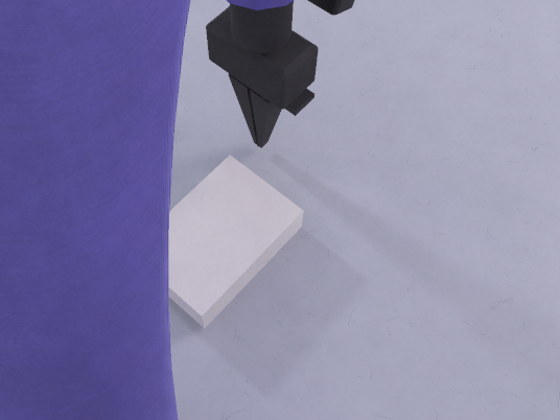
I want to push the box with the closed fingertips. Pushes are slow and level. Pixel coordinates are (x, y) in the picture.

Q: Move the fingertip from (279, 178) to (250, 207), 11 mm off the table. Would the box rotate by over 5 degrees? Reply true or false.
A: false
